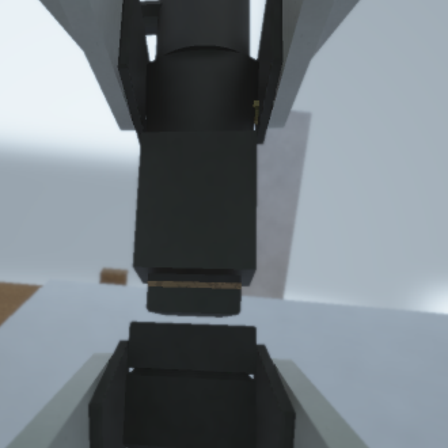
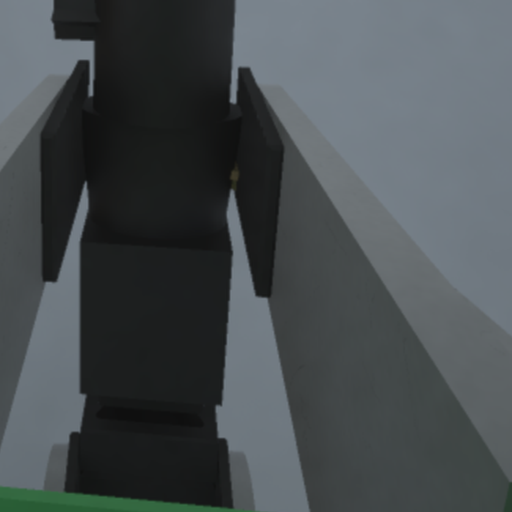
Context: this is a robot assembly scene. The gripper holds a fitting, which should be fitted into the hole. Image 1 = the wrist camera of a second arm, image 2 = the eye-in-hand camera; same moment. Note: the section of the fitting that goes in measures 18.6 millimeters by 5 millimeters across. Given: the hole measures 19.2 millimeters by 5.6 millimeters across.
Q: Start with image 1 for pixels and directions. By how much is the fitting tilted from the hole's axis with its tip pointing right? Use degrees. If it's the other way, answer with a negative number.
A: 0.0
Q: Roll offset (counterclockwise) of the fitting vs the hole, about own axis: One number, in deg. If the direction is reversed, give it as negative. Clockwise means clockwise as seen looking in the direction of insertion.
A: 0.0
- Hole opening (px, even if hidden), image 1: (192, 326)
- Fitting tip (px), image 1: (193, 314)
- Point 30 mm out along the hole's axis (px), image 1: (197, 186)
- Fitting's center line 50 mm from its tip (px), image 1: (200, 92)
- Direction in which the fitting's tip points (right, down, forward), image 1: [-0.05, 0.98, -0.21]
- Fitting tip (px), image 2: (150, 397)
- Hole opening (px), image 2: (149, 408)
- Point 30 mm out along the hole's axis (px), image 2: (155, 262)
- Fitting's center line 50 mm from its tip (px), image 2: (159, 140)
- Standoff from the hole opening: 2.4 mm
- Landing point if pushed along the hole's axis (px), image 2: (149, 408)
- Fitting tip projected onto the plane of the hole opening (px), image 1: (192, 326)
